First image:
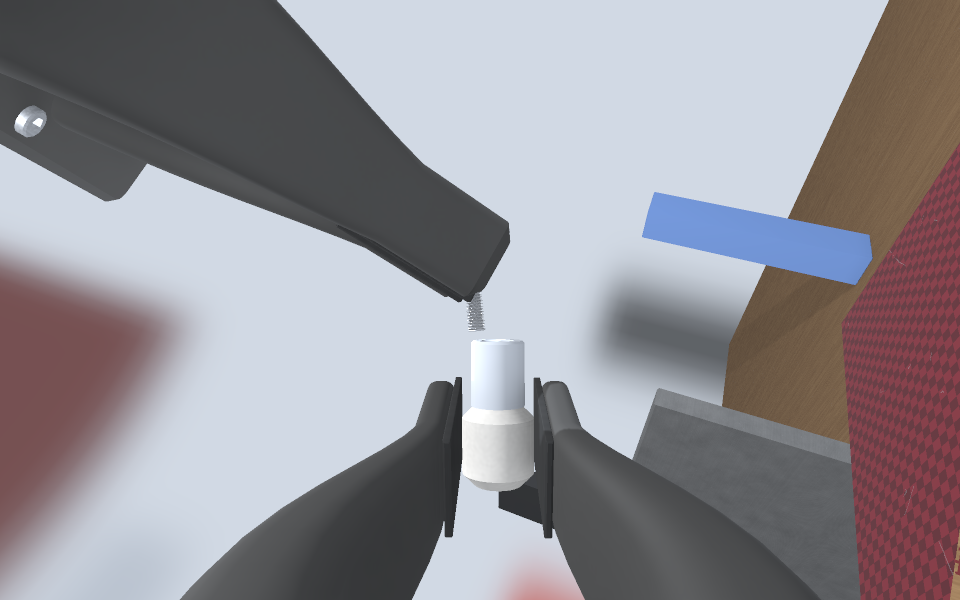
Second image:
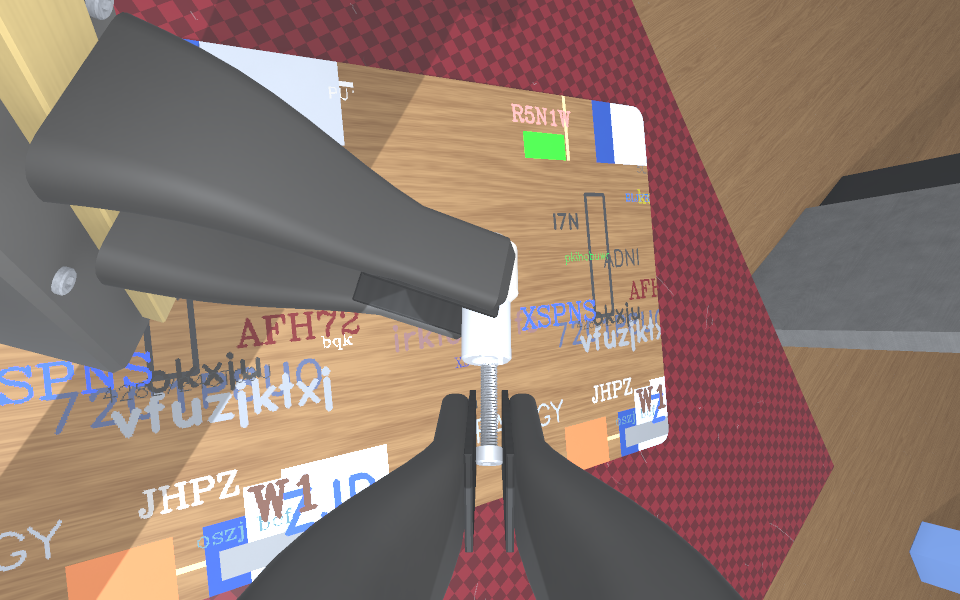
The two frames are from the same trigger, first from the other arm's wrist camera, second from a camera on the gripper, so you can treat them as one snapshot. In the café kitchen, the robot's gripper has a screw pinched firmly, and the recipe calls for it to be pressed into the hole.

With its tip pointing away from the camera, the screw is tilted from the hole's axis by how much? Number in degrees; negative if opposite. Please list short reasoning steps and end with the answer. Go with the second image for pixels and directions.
Tip at (488, 365)
10 mm back along its center line: (489, 423)
If it were straight, that would be at (489, 423)
The difference has a component of 0.7 px nearer to the camera
At about 0.84 px/mm, that's 0.7 / 0.84 = 0.8 mm
Its rear end leans asin(0.8 / 10) = 5° that way, so its tip points further from the camera
Answer: 5
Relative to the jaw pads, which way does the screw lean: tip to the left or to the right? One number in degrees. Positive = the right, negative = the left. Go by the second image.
0
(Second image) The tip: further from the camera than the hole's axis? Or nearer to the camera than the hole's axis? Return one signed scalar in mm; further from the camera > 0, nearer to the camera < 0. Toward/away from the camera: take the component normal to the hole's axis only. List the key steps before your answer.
The second image: tip at (488, 365), hole at (486, 360)
The first image: tip at (476, 330), hole at (497, 340)
Let g be the gap along the axis, d the offset away from the second image's camera, and s the offset to the right in the second image
s ≈ 0.5 mm
In the second image it looks 0.8 mm out along the axis: 0.97 g + 0.24 d = 0.8
In the first image it looks -3.5 mm across the axis (right is positive): 0.94 d - 0.35 s = -3.5
Solving: g = 1.7 mm, d = -3.5 mm
Answer: -3.5
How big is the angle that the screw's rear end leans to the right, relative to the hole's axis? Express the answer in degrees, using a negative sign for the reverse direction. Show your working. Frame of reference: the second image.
Tip at (488, 365)
10 mm back along its center line: (489, 423)
If it were straight, that would be at (489, 423)
The difference has a component of 0.2 px to the left
At about 6.01 px/mm, that's 0.2 / 6.01 = 0.0 mm
Its rear end leans asin(0.0 / 10) = 0° that way
Answer: 0
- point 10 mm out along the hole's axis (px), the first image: (497, 281)
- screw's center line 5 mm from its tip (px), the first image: (474, 300)
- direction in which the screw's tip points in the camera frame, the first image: [0.08, 1.00, 0.03]
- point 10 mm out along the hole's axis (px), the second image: (486, 416)
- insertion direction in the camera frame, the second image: [0.00, -0.94, 0.35]
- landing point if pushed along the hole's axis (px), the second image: (488, 355)
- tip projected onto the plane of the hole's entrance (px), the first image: (476, 340)
